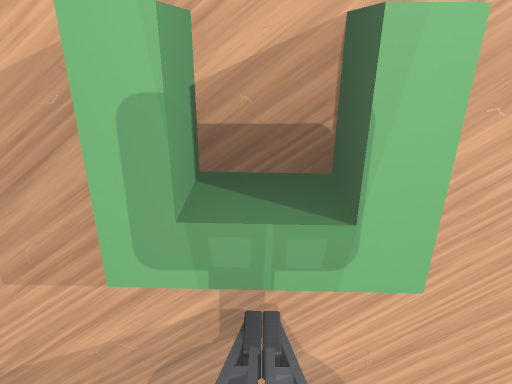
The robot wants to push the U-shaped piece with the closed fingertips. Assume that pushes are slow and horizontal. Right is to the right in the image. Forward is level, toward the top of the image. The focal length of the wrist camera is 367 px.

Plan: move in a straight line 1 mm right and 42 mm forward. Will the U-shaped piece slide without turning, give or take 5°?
Yes
